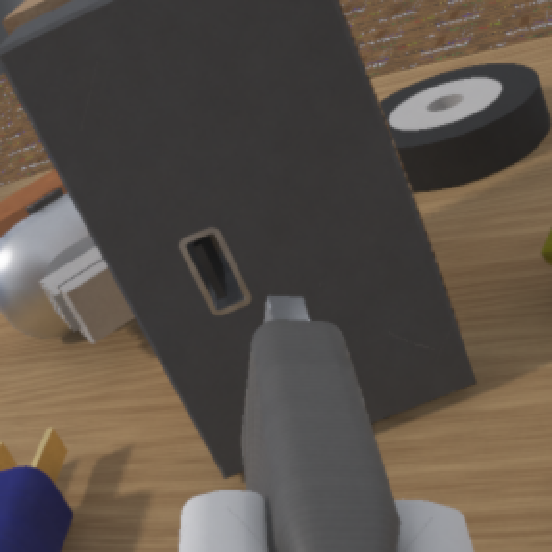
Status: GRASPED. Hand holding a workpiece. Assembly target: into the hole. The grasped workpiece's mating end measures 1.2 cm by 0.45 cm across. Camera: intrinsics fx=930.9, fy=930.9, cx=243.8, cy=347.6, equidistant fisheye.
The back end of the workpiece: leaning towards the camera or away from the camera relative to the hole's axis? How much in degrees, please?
Away, 1°
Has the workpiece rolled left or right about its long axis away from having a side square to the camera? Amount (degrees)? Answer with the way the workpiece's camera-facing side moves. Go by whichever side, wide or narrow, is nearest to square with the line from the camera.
Right, 16°
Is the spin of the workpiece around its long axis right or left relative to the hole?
Right
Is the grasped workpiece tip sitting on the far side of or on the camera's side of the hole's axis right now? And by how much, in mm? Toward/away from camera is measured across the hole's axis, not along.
Camera's side, 2 mm
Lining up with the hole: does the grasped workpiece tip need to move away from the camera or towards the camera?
Away
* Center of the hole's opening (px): (215, 272)
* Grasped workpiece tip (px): (280, 338)
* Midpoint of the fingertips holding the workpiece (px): (322, 516)
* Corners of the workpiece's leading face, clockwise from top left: (267, 294), (304, 296), (292, 380), (258, 378)
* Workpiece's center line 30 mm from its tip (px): (310, 490)
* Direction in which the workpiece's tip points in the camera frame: [-0.06, -0.50, 0.86]
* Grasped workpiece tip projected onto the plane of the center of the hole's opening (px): (264, 251)
